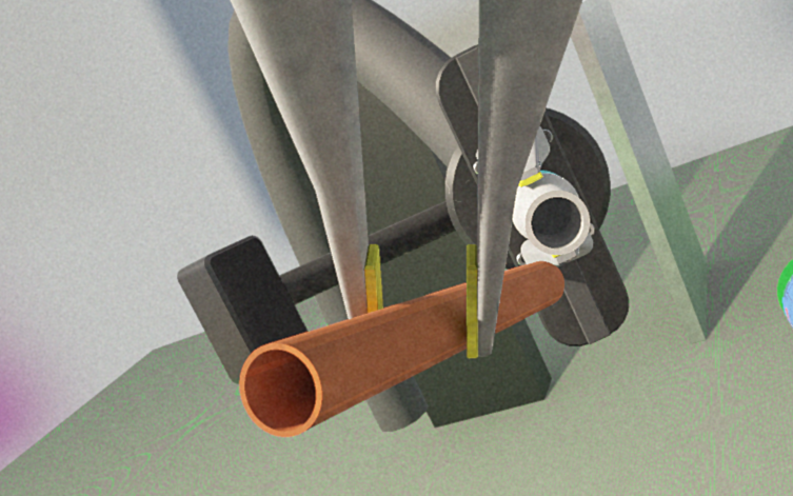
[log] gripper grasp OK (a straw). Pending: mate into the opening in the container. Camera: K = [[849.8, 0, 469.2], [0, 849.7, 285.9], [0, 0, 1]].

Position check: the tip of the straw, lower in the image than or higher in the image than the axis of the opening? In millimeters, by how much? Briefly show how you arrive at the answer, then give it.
Leading end at [541, 283], opening at [557, 222]
Gap along the axis ≈ 1.9 mm
Pushed straight in, it lands at [541, 282]
Its miss has a component of 59.6 px toward the bottom of the picture
Scale that way ≈ 4.3 px/mm
Offset = 59.6 / 4.3 = 13.9 mm
So: Lower, 13.9 mm
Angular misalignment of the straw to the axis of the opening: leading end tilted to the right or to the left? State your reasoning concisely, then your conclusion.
Leading end at [541, 283]
50 mm back along its center line: [465, 315]
If it were straight, that would be at [558, 331]
The difference has a component of 93.3 px to the left
At about 5.76 px/mm, that's 93.3 / 5.76 = 16.2 mm
Its tail end leans asin(16.2 / 50) = 19° that way, so its leading end points to the right
So: Right
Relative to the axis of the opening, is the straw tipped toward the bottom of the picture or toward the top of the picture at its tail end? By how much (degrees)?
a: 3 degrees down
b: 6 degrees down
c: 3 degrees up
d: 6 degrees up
c
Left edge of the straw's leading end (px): [519, 282]
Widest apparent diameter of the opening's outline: 53 px
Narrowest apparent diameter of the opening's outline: 52 px
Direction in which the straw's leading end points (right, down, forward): [0.35, -0.11, 0.93]
